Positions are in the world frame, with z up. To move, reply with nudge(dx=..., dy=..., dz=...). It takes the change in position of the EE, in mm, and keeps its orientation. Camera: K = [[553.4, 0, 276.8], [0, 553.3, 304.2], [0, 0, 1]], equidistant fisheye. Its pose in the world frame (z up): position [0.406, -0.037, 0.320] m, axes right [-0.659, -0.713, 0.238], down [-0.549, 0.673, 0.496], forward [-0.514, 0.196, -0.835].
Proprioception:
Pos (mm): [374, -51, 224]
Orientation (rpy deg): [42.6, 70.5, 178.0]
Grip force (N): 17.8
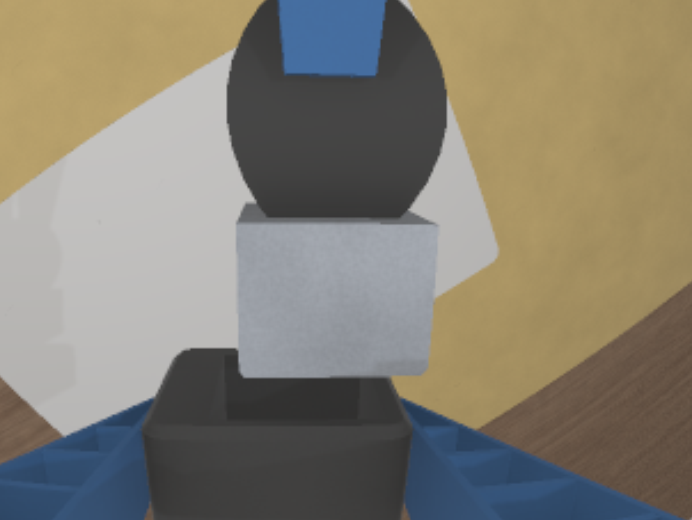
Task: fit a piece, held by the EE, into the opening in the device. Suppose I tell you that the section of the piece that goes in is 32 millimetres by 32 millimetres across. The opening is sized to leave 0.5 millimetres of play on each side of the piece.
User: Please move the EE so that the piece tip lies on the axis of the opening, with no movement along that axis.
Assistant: nudge(dx=2, dy=4, dz=-7)
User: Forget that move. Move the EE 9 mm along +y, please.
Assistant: nudge(dx=0, dy=9, dz=0)
